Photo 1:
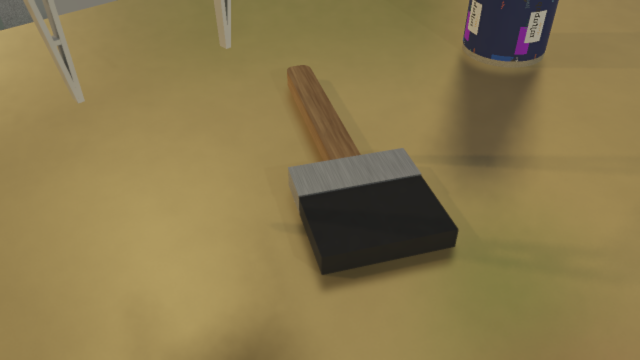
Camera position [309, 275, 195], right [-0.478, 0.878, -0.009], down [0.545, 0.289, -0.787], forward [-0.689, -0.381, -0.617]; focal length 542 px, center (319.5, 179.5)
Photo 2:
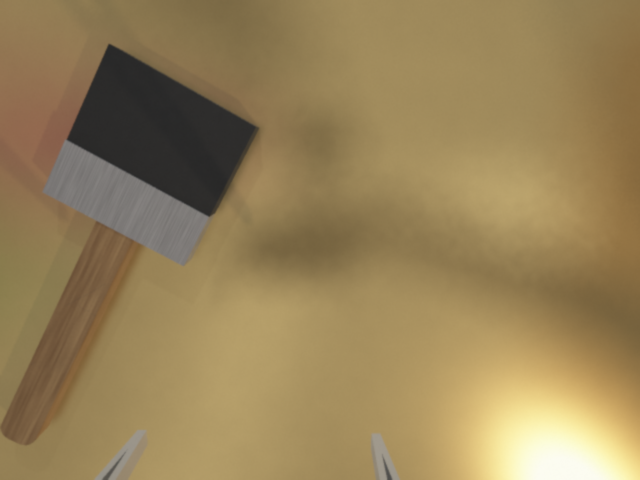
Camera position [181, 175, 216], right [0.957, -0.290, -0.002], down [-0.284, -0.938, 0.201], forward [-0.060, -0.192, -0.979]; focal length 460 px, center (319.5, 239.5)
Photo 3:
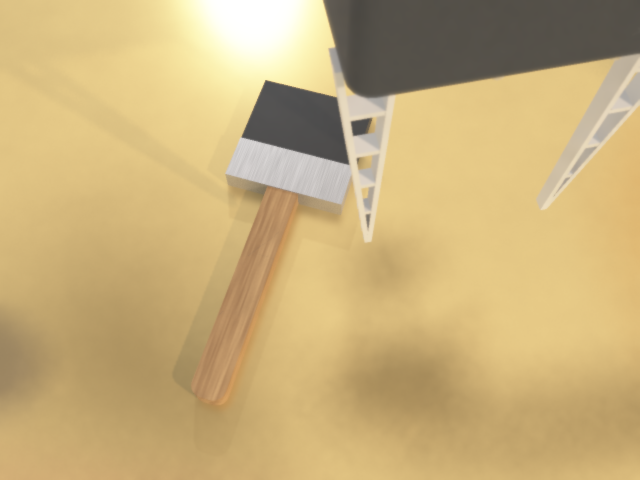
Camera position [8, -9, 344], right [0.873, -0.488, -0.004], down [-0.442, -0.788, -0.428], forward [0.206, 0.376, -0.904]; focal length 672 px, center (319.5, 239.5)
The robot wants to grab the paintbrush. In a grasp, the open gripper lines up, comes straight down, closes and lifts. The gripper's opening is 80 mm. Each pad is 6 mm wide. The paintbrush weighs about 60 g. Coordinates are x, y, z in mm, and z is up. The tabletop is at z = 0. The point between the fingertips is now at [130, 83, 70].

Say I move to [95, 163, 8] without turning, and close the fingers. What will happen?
It's held firmly, and lifts cleanly.

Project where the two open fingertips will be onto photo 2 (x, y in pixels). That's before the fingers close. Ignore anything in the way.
[63, 224] and [237, 227]

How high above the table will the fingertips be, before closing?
8 mm

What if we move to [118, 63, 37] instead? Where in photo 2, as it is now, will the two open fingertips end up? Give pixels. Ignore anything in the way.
[167, 437] and [349, 440]

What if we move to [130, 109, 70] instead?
[120, 374] and [351, 377]
